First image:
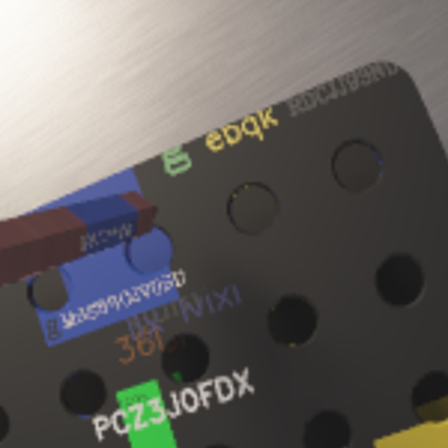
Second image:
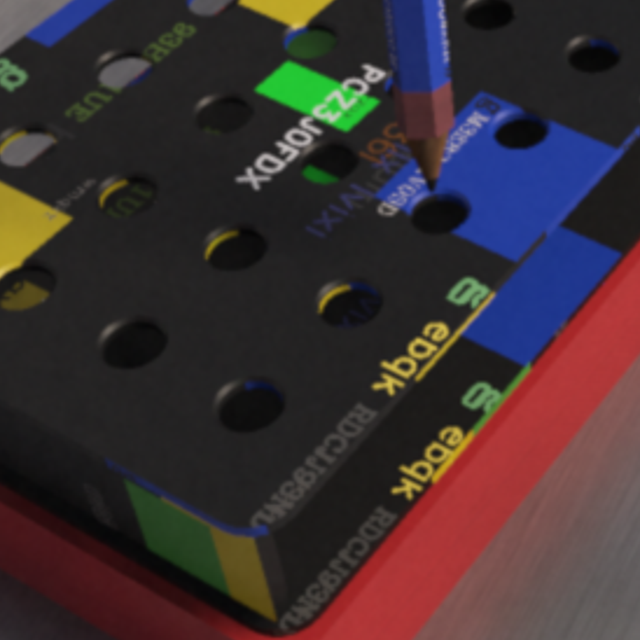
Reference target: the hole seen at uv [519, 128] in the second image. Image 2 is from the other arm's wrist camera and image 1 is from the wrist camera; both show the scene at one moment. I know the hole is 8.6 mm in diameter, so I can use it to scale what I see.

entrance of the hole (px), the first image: (49, 289)
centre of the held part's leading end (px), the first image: (155, 209)
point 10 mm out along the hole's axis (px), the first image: (31, 287)
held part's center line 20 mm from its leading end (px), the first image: (110, 222)
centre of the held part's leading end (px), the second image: (432, 190)
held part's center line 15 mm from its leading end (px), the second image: (422, 98)
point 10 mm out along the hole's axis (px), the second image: (515, 81)
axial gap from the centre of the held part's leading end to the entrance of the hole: 11.5 mm
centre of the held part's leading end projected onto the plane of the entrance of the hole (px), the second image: (439, 245)
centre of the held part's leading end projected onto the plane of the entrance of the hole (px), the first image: (168, 216)

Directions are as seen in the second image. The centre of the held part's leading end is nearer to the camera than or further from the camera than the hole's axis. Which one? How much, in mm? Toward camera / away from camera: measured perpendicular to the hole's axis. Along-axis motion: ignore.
nearer, 23.3 mm

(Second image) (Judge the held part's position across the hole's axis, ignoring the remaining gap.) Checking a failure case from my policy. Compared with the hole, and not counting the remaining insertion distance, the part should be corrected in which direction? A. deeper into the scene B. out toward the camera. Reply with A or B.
A

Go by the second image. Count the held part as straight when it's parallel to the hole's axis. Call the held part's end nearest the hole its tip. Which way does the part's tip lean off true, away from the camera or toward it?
Toward

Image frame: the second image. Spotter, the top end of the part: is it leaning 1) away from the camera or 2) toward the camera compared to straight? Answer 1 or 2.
1

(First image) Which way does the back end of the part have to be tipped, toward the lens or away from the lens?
Toward the lens

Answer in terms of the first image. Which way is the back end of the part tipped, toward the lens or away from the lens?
Away from the lens

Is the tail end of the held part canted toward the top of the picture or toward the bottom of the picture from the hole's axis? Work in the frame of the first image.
down

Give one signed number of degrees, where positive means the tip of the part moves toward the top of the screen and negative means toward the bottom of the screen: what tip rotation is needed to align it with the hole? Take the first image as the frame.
-14
